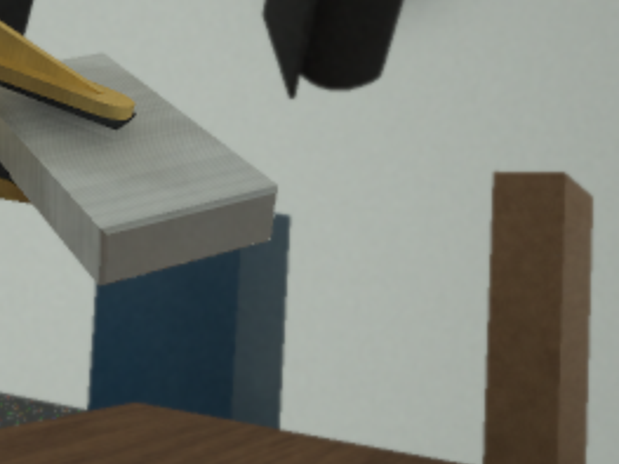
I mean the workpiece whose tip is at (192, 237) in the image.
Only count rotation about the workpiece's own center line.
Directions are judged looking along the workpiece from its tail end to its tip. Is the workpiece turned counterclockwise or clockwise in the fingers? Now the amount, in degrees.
17° clockwise
